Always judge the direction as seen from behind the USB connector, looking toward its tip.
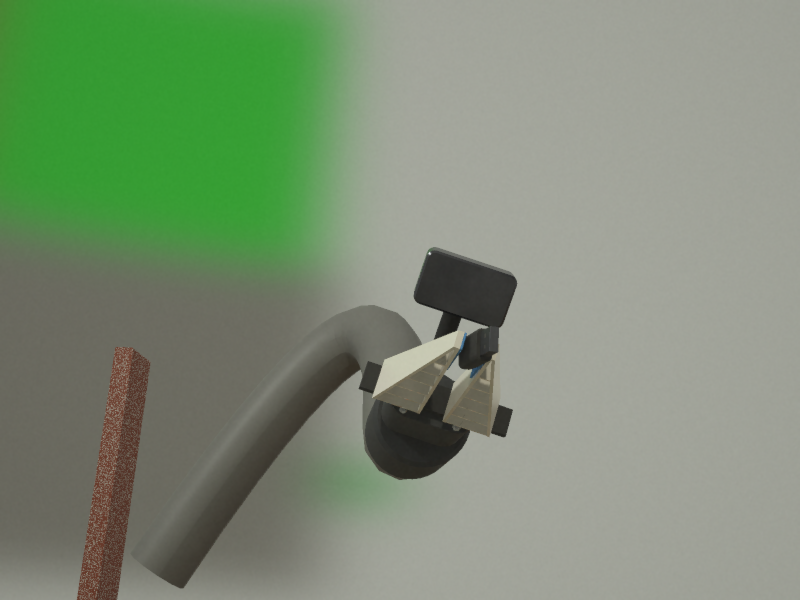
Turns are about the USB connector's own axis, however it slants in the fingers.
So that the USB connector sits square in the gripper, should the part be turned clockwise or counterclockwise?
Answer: counterclockwise
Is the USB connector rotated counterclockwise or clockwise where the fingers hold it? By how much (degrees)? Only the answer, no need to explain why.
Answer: clockwise, 14 degrees
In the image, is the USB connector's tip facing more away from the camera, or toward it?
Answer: toward
